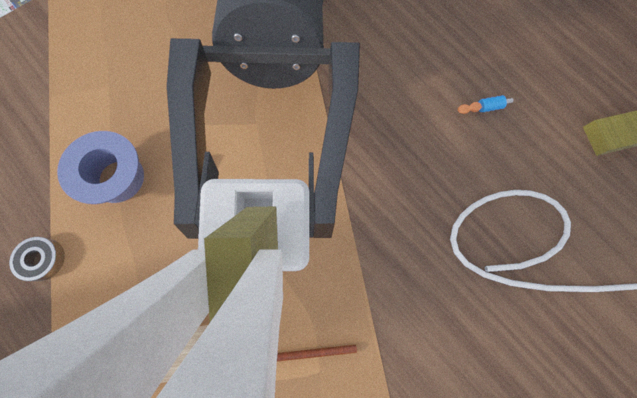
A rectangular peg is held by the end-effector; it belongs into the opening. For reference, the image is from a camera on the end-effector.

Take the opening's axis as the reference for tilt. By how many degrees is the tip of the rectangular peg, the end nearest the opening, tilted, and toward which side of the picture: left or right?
3° to the right
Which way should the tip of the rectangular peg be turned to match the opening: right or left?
Left
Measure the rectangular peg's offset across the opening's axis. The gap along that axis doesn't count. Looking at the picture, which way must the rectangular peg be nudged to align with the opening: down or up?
Up
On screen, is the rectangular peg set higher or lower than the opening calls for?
lower
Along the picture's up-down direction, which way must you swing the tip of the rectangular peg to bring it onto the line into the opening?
Downward
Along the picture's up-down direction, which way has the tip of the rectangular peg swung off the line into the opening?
Upward
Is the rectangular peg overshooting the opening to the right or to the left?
right
